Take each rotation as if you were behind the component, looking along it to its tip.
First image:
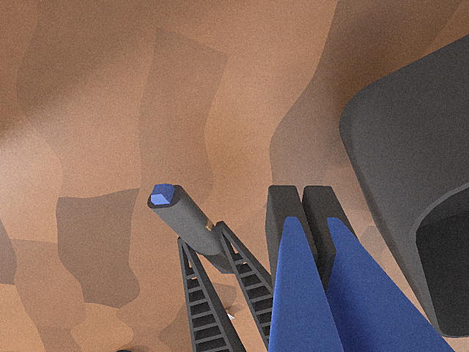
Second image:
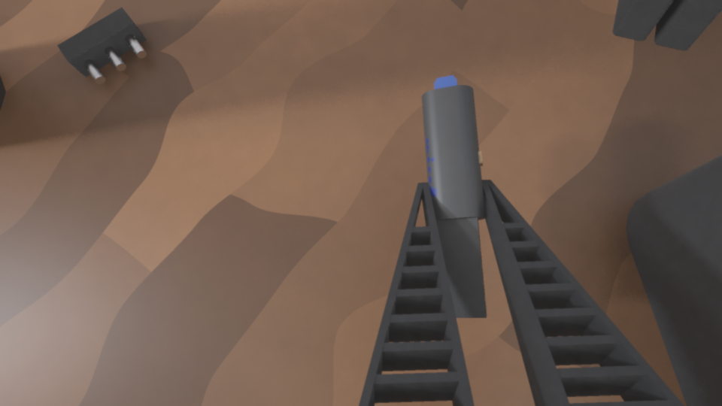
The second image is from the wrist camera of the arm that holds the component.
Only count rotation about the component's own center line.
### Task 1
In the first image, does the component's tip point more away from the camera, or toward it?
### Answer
Toward

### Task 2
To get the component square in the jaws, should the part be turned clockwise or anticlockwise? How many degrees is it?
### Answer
17° clockwise

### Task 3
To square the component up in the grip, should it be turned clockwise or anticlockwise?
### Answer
Clockwise
